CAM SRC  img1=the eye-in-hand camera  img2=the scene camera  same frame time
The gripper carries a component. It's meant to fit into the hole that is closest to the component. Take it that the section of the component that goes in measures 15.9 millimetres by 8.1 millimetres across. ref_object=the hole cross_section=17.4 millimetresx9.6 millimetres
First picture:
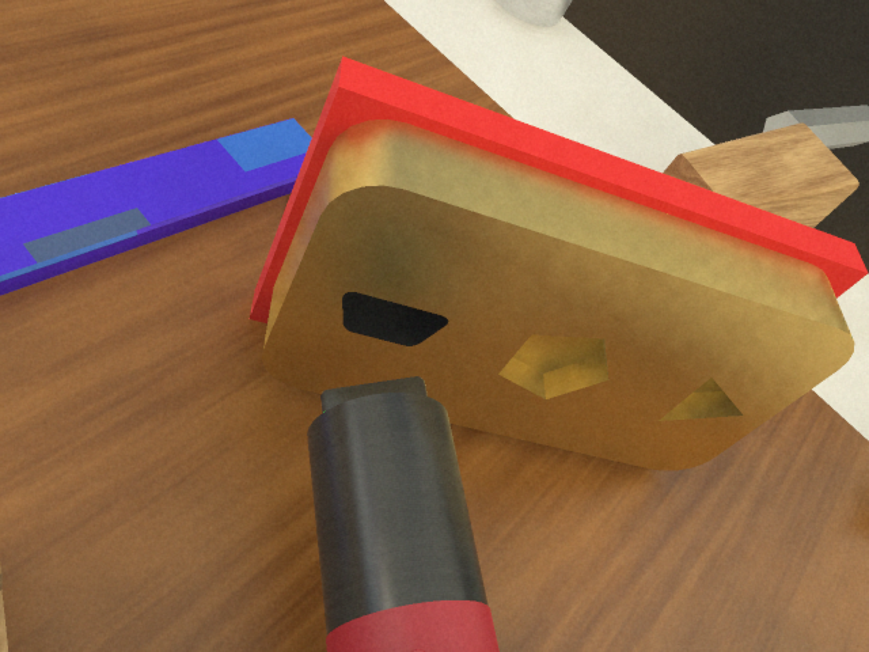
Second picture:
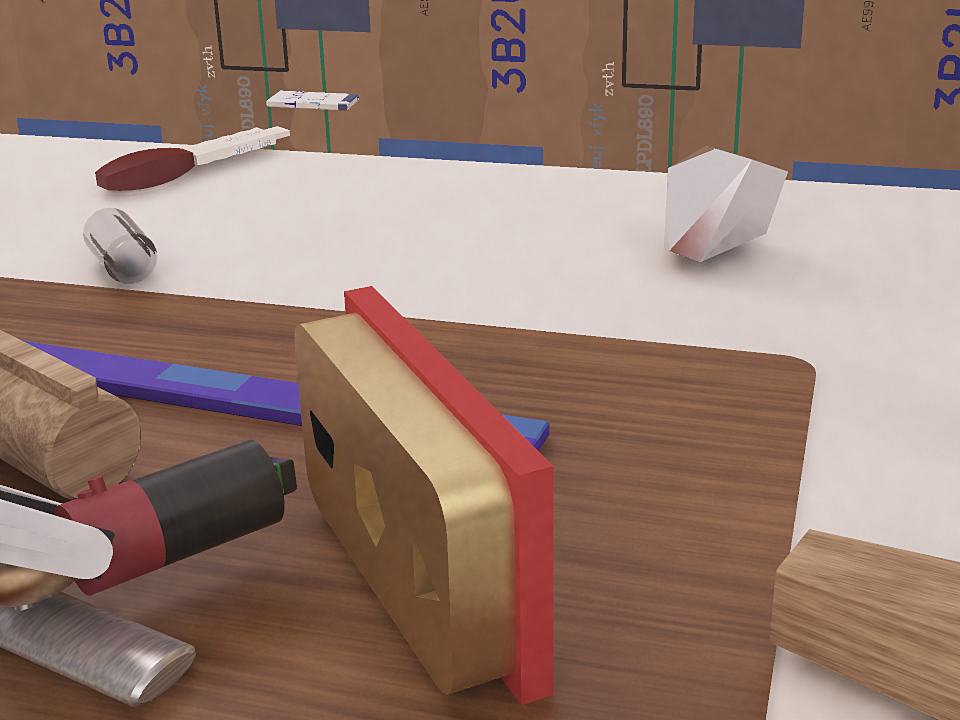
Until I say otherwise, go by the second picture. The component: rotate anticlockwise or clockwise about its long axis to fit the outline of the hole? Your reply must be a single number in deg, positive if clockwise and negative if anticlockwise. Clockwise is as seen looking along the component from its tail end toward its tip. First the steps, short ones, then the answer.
Across its tip, its midline runs from [279, 457] to [288, 488]
Matched to the hole, that would run from [282, 459] to [285, 487]
So it's rolled about 23° anticlockwise
Final answer: +23

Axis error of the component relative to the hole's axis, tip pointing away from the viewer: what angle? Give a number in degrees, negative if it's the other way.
+10

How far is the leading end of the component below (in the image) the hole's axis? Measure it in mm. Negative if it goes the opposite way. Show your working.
Tip at [283, 473], hole at [322, 441]
Gap along the axis ≈ 10.1 mm
Pushed straight in, it lands at [324, 463]
Its miss has a component of 21.7 px toward the bottom of the picture
Scale that way ≈ 4.23 px/mm
Offset = 21.7 / 4.23 = 5.1 mm
Final answer: +5.1

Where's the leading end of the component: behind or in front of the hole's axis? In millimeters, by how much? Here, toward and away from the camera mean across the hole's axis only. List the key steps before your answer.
The second picture: tip at [283, 473], hole at [322, 441]
The first picture: tip at [373, 395], hole at [389, 322]
Let g be the gap along the axis, d the offset away from the second picture's camera, and s the offset downward in the second picture
s ≈ 5.1 mm
In the second picture it looks 10.6 mm out along the axis: 0.97 g + 0.25 d = 10.6
In the first picture it looks -1.9 mm across the axis (right is positive): -0.98 d + 0.21 s = -1.9
Solving: g = 10.1 mm, d = 3.0 mm
Final answer: 3.0 mm behind

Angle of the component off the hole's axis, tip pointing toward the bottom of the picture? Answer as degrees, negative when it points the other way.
-6

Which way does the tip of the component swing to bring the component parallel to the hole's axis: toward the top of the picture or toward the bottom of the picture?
down
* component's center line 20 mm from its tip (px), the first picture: [392, 517]
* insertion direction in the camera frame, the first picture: [0.00, -0.78, 0.63]
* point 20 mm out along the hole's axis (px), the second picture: [240, 461]
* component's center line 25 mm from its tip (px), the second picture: [186, 509]
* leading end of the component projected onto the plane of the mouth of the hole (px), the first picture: [376, 343]
